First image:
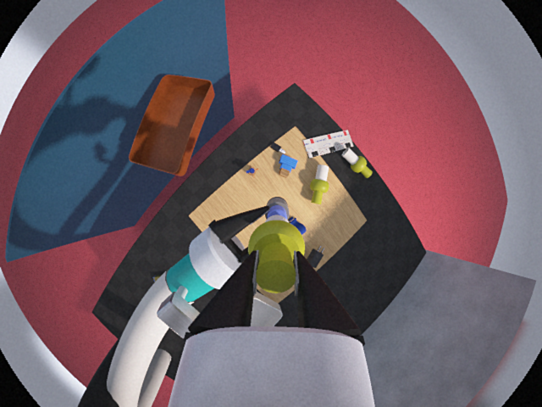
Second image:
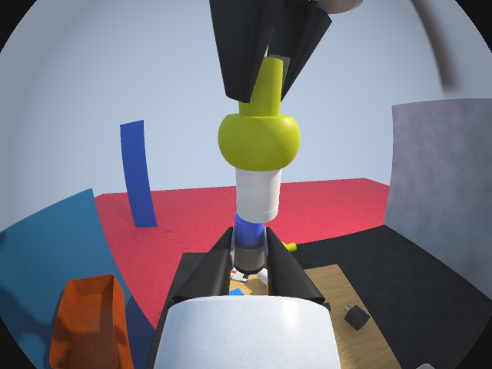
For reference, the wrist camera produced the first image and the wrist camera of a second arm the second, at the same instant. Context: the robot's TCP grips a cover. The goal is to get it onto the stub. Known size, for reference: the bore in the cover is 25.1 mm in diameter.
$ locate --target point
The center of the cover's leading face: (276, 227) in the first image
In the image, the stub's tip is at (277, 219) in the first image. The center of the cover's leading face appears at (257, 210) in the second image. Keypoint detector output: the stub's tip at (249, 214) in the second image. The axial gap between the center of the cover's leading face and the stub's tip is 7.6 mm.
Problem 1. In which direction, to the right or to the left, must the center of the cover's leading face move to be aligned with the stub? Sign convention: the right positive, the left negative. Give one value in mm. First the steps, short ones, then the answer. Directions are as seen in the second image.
Leading end at (257, 210), stub at (249, 214)
Gap along the axis ≈ 7.6 mm
Pushed straight on, it lands at (256, 218)
Its miss has a component of 7.5 px to the right
Scale that way ≈ 1.32 px/mm
Offset = 7.5 / 1.32 = 5.7 mm
Final answer: -5.7
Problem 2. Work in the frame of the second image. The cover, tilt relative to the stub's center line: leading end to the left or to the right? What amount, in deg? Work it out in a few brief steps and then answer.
Leading end at (257, 210)
50 mm back along its center line: (258, 141)
If it were straight, that would be at (258, 141)
The difference has a component of 0.0 px to the left
At about 1.68 px/mm, that's 0.0 / 1.68 = 0.0 mm
Its back end leans asin(0.0 / 50) = 0° that way
Final answer: 0 degrees
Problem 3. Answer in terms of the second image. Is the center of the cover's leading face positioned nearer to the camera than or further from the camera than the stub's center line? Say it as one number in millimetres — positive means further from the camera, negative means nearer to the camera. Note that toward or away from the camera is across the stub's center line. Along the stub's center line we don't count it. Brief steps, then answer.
The second image: leading end at (257, 210), stub at (249, 214)
The first image: leading end at (276, 227), stub at (277, 219)
Let g be the gap along the axis, d the offset away from the second image's camera, and s the offset to the right in the second image
s ≈ 5.7 mm
In the second image it looks 3.1 mm out along the axis: 0.79 g + 0.61 d - 0.02 s = 3.1
In the first image it looks 9.1 mm out along the axis: 0.29 g - 0.58 d + 0.76 s = 9.1
Solving: g = 7.5 mm, d = -4.5 mm
Final answer: -4.5
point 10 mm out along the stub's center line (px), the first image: (277, 222)
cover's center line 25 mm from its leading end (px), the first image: (276, 236)
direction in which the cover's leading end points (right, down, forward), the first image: [0.03, -0.21, 0.98]
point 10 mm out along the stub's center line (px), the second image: (249, 204)
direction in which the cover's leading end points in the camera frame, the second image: [0.01, 0.89, 0.46]
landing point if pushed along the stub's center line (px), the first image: (276, 225)
